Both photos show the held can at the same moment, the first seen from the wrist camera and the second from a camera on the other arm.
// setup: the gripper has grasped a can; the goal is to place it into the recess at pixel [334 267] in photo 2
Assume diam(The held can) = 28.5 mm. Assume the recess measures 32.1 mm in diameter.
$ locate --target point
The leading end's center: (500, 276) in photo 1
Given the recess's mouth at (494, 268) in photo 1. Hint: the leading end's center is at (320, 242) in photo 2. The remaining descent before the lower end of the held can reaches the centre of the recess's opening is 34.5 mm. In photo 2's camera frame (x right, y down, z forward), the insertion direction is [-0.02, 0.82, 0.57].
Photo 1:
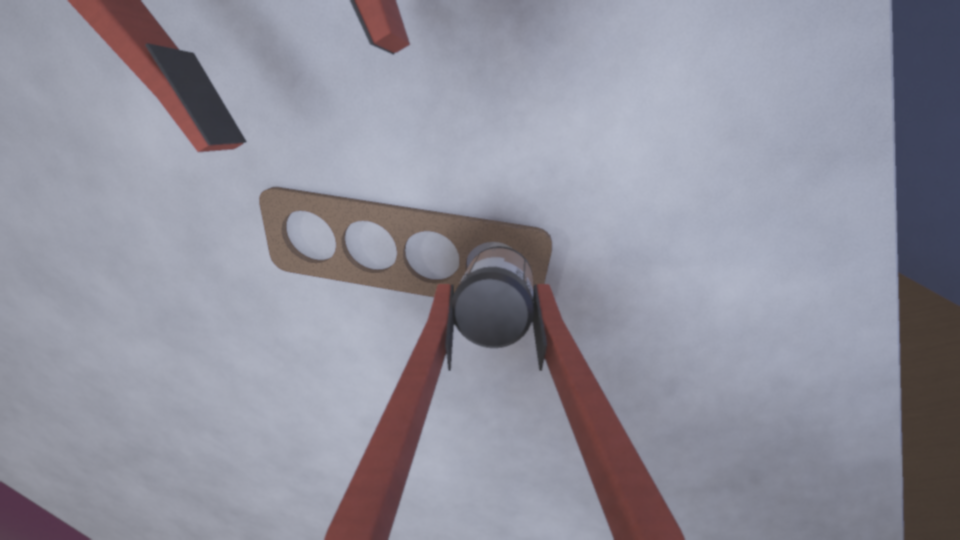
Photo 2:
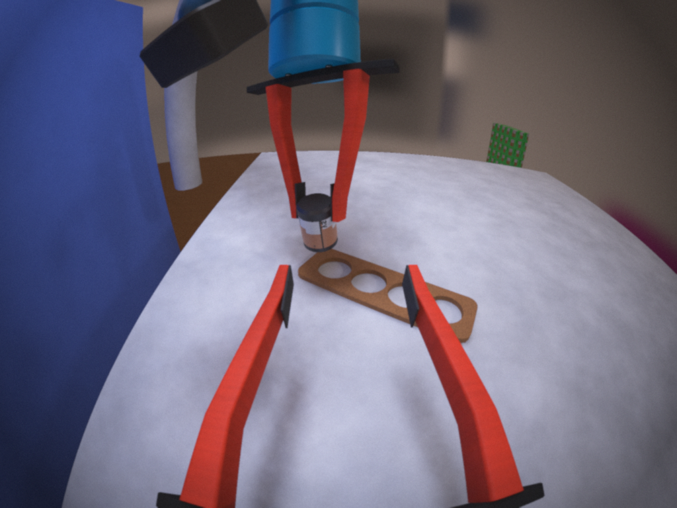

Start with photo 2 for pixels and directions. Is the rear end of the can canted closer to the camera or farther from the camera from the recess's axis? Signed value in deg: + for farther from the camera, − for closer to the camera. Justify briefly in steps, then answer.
Leading end at (320, 242)
30 mm back along its center line: (316, 212)
If it were straight, that would be at (320, 209)
The difference has a component of 2.8 px closer to the camera
At about 0.56 px/mm, that's 2.8 / 0.56 = 5.0 mm
Its rear end leans asin(5.0 / 30) = 10° that way, so its leading end points farther from the camera
Final answer: -10
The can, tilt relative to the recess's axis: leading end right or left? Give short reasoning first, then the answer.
Leading end at (320, 242)
30 mm back along its center line: (316, 212)
If it were straight, that would be at (320, 209)
The difference has a component of 3.7 px left
At about 1.3 px/mm, that's 3.7 / 1.3 = 2.8 mm
Its rear end leans asin(2.8 / 30) = 5° that way, so its leading end points right
Final answer: right
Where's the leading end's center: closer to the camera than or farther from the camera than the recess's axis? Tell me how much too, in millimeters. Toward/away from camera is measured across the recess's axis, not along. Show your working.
Photo 2: leading end at (320, 242), recess at (334, 267)
Photo 1: leading end at (500, 276), recess at (494, 268)
Let g be the gap along the axis, d the offset away from photo 2's camera, and s the offset to the right in photo 2
s ≈ -12.2 mm
In photo 2 it looks 20.7 mm out along the axis: 0.8 g + 0.6 d + 0.02 s = 20.7
In photo 1 it looks 3.2 mm across the axis (right is positive): 0.6 d - 0.8 s = 3.2
Solving: g = 34.4 mm, d = -10.9 mm
Final answer: 10.9 mm closer
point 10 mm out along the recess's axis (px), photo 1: (492, 277)
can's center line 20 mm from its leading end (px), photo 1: (496, 292)
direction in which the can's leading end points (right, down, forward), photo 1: [0.13, -0.30, 0.95]
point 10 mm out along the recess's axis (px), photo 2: (334, 258)
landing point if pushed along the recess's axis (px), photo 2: (321, 274)
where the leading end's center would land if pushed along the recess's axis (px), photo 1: (506, 244)
